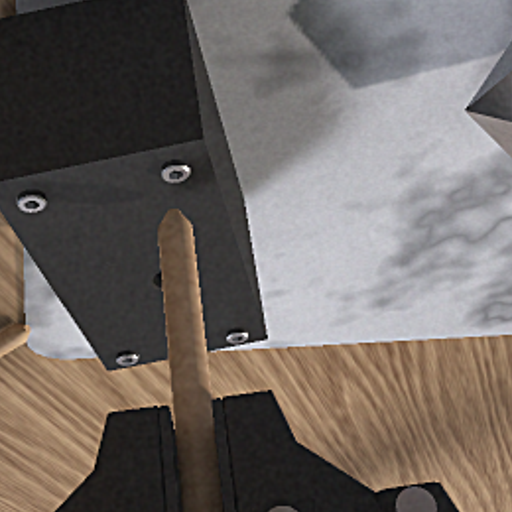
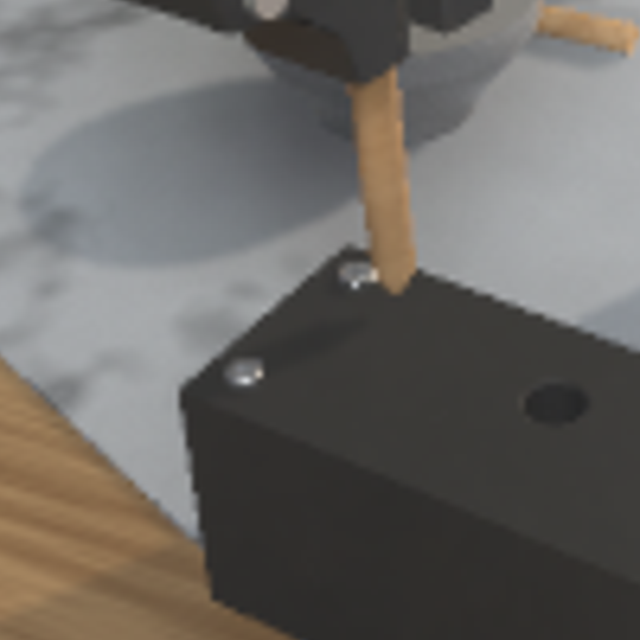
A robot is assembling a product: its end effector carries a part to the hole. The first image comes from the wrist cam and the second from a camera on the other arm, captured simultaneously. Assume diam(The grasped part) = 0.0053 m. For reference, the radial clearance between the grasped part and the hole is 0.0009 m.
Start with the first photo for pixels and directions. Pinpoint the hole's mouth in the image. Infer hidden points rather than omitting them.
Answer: [173, 280]
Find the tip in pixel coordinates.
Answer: [173, 212]
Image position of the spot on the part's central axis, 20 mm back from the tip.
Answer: [184, 325]
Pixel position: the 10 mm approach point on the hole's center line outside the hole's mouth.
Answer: [178, 331]
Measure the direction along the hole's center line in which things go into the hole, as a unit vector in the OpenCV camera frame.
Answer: [-0.14, -0.79, 0.60]
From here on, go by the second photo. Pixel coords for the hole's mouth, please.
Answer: [555, 401]
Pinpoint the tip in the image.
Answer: [396, 288]
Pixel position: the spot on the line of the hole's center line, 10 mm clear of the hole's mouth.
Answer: [554, 331]
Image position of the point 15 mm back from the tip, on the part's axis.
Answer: [384, 181]
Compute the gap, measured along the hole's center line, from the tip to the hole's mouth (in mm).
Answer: 2.8
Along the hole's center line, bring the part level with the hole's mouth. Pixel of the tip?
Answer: [397, 307]
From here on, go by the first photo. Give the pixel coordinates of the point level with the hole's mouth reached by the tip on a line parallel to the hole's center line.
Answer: [171, 197]
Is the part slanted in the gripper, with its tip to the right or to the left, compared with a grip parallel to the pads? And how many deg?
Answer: 0.0 degrees
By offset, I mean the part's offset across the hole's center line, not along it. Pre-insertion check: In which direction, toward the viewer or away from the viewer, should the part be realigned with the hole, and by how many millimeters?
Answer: Away from the viewer, 25.6 mm
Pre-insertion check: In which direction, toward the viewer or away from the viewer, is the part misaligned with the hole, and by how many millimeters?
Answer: Toward the viewer, 25.6 mm
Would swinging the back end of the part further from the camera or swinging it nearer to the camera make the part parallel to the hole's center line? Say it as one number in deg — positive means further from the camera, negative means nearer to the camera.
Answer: +2.5
